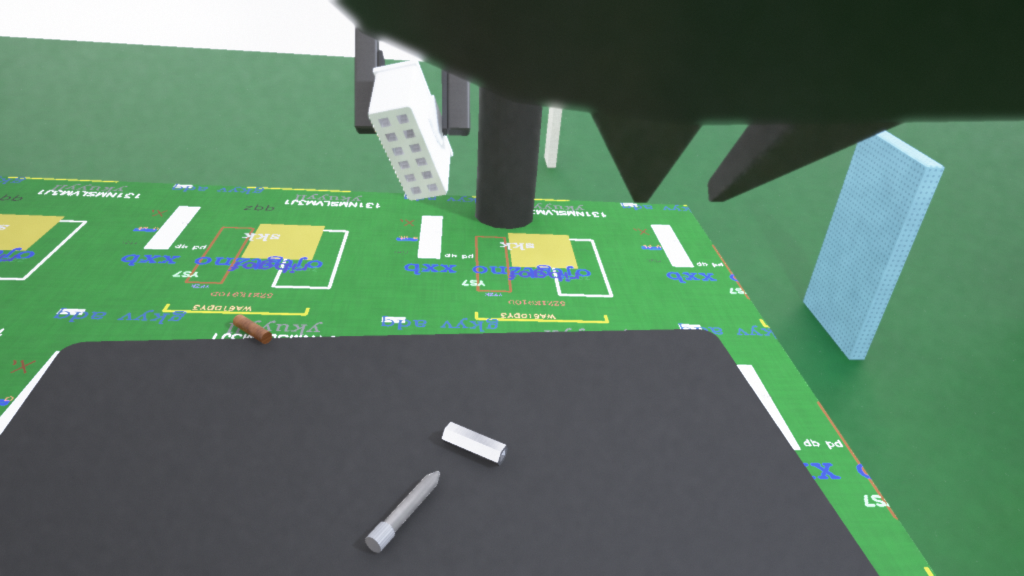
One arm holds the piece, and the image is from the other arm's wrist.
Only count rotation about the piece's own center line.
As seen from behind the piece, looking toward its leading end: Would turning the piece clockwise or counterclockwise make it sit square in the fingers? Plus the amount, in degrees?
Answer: 18° counterclockwise
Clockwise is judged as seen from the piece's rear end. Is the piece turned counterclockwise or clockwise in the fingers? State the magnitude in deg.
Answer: 18° clockwise
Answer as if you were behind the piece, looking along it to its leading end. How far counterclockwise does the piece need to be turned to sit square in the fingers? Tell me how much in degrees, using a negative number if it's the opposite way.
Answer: 18
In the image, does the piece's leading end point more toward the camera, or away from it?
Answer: toward
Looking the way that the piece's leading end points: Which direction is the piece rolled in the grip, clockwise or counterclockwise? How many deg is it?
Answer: 18° clockwise
